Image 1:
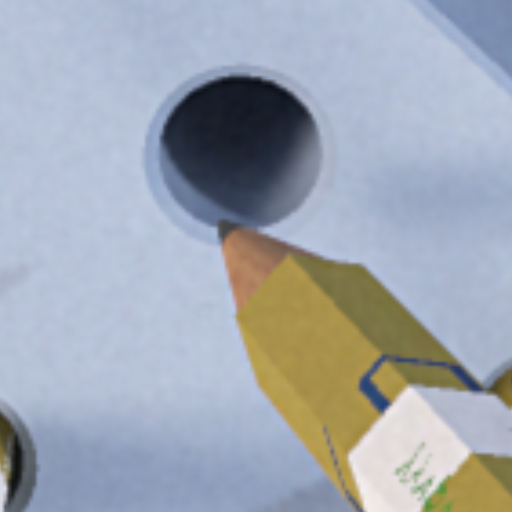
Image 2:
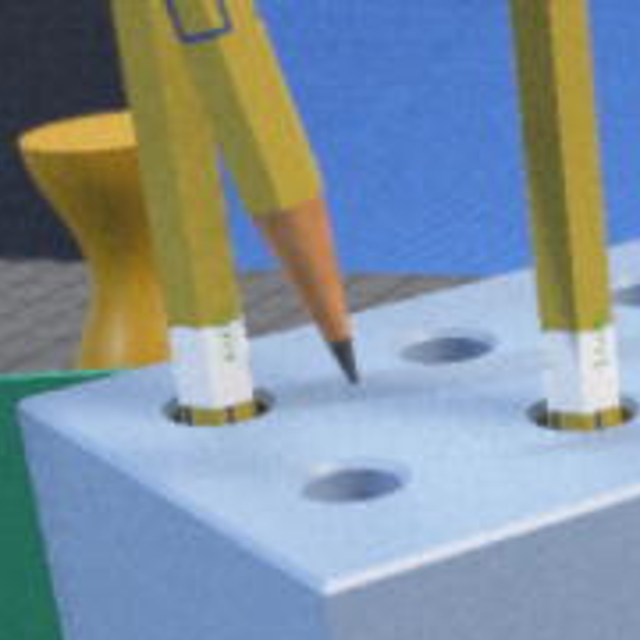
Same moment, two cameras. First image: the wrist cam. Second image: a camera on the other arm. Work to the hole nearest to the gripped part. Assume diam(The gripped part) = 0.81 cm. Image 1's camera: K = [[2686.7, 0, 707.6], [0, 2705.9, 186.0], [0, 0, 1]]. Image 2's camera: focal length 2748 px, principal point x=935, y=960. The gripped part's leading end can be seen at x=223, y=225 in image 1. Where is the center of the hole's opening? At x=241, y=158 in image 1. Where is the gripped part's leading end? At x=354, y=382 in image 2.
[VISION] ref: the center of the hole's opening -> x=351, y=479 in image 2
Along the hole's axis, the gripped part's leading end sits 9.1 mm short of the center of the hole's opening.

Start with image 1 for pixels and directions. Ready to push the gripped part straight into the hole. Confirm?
No. Tilt the gripped part's rear end 14° to the left, pivoting on its leading end. Move the gripped part 1 mm to the right and 1 mm toward the viewer. Then slide it straight in.
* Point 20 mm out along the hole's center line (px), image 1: x=248, y=267
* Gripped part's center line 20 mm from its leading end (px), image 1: x=325, y=341
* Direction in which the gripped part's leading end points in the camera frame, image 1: [-0.41, -0.27, 0.87]
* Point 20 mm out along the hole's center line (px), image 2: x=322, y=271
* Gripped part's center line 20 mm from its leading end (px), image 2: x=274, y=172
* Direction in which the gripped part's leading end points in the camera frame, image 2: [0.25, 0.83, 0.50]
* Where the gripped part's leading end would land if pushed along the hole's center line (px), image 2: x=367, y=475
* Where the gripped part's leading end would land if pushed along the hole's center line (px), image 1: x=221, y=178
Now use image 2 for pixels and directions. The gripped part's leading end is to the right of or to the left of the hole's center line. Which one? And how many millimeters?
1 mm right
